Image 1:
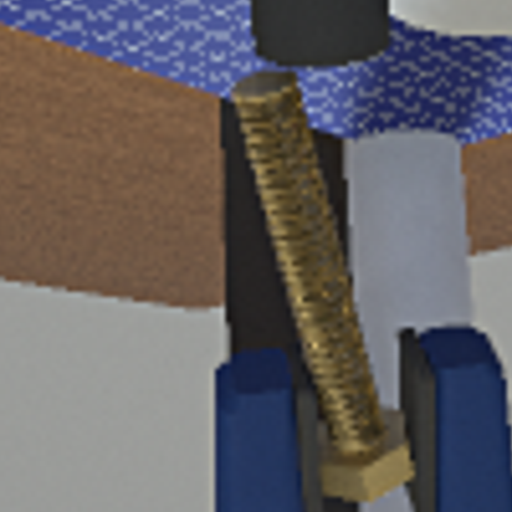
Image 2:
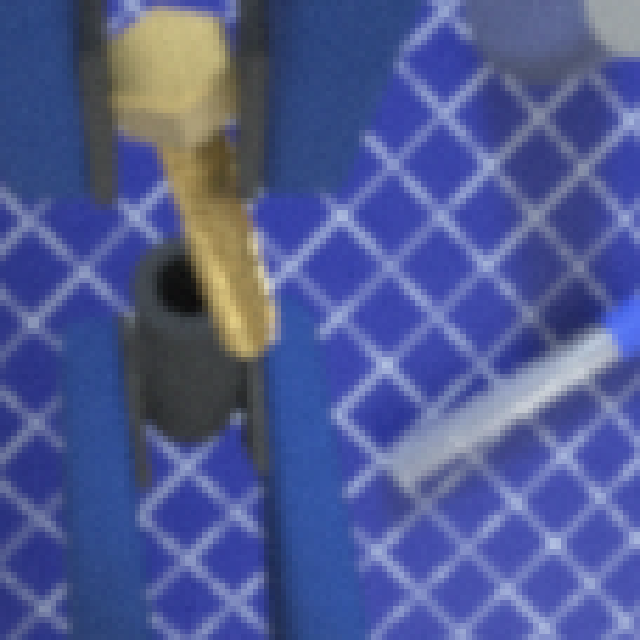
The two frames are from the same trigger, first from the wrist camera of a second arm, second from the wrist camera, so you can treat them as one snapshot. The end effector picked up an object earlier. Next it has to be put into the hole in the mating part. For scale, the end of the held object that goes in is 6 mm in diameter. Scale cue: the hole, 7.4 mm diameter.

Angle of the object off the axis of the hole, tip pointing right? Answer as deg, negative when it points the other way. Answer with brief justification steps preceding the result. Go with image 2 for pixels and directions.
Tip at [248, 330]
30 mm back along its center line: [198, 162]
If it were straight, that would be at [263, 174]
The difference has a component of 64.8 px left
At about 12.31 px/mm, that's 64.8 / 12.31 = 5.3 mm
Its rear end leans asin(5.3 / 30) = 10° that way, so its tip points right
=> 10

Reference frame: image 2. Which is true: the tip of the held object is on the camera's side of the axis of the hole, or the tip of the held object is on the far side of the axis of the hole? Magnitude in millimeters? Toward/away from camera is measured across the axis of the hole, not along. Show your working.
Image 2: tip at [248, 330], hole at [189, 284]
Image 1: tip at [263, 81], hole at [322, 49]
Let g be the gap along the axis, d the offset away from image 2's camera, and s the offset to the right in image 2
s ≈ 6.3 mm
In image 2 it looks -4.7 mm out along the axis: 0.45 g + 0.89 d - 0.05 s = -4.7
In image 1 it looks 2.4 mm out along the axis: 0.96 g - 0.28 d + 0.06 s = 2.4
Solving: g = 0.6 mm, d = -5.2 mm
=> 5.2 mm to the camera's side

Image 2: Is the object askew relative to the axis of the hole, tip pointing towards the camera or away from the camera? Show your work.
If it were straight, the object would be seen about 25° from end-on
It's seen about 28° from end-on
Its rear end leans 28 - 25 = 3° away from the camera, so its tip points towards the camera
=> Towards

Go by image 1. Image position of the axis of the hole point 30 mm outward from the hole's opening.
[340, 341]

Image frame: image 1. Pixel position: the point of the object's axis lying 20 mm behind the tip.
[316, 278]

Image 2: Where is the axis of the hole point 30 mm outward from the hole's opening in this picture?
[188, 121]

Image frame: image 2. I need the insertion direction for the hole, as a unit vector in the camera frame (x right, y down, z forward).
[0.04, 0.33, 0.94]

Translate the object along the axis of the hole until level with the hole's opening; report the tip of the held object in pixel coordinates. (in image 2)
[248, 333]

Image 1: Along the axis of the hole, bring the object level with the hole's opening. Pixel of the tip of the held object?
[263, 74]

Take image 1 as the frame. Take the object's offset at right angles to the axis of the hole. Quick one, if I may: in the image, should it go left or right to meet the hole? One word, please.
right
